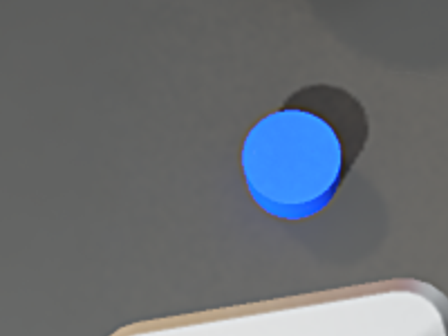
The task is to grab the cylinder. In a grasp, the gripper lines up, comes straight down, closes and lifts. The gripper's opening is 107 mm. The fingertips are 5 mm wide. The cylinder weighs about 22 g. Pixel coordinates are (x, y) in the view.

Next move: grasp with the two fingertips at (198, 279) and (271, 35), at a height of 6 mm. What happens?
The fingers miss it, and close on air.
